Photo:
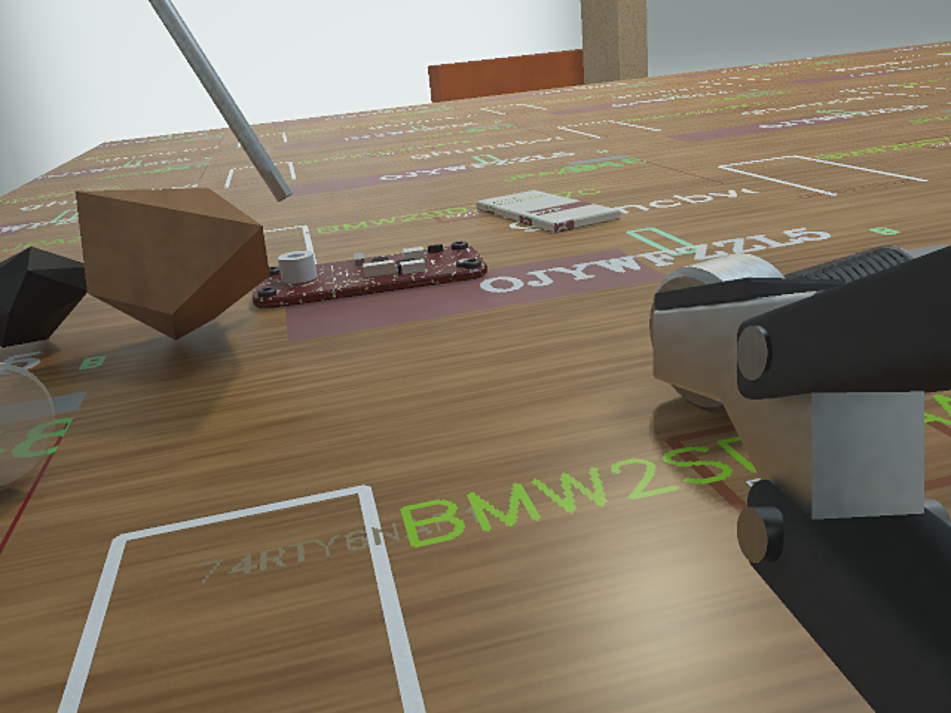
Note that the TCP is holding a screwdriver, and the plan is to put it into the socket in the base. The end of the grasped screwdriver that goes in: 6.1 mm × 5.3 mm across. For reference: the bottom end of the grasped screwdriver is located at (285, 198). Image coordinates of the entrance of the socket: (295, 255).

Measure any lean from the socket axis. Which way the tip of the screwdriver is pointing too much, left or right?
It points too much to the right.

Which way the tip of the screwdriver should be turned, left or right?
It should be turned to the left.

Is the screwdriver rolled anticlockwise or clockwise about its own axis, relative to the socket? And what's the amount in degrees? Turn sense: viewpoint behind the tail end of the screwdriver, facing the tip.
Hard to tell from this view: somewhere between 3.0° anticlockwise and 41.0° anticlockwise. I'd look again from closer, or from another side.

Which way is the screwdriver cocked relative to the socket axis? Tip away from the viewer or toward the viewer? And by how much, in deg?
toward, 9.8°

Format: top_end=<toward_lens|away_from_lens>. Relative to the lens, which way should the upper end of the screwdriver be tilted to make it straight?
top_end=toward_lens

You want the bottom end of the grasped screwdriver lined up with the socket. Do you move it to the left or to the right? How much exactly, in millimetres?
0 mm

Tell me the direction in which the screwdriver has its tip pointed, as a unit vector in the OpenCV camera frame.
[0.50, 0.83, 0.26]

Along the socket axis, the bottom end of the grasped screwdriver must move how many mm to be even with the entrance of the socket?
20 mm

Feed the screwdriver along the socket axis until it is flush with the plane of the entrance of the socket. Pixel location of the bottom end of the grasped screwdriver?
(296, 255)
